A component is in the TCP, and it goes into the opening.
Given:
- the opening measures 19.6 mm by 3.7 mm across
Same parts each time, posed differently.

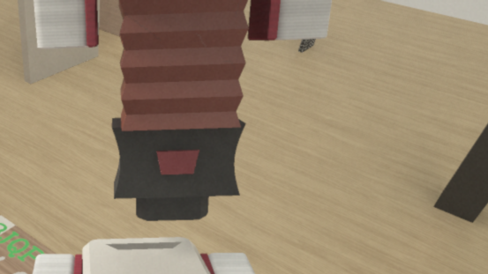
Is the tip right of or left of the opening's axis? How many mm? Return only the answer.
Right, 6 mm
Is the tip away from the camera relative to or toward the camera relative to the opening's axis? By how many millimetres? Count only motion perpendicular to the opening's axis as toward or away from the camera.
Away, 1 mm
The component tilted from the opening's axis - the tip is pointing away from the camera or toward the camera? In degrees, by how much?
Toward, 1°

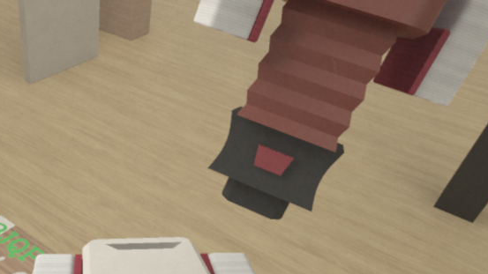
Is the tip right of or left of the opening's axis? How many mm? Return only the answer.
Right, 26 mm
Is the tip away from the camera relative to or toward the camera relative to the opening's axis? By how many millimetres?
Away, 22 mm

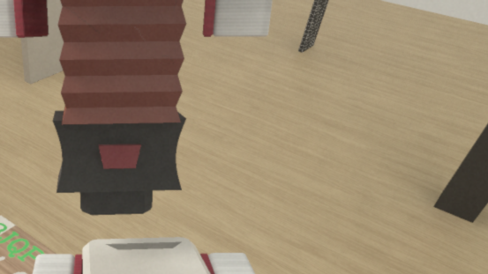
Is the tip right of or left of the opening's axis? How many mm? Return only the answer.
Left, 7 mm
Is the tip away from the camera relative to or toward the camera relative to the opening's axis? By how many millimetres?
Away, 1 mm
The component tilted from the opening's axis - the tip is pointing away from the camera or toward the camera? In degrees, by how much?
0°

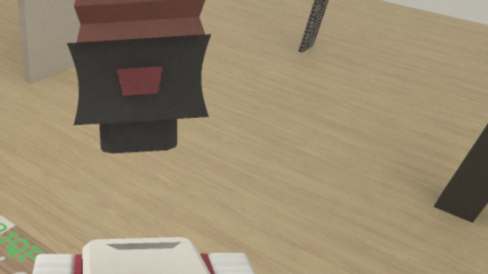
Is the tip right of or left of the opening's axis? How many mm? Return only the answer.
Left, 2 mm
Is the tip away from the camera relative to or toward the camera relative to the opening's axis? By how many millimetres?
0 mm
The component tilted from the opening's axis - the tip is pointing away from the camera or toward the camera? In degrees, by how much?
Toward, 1°
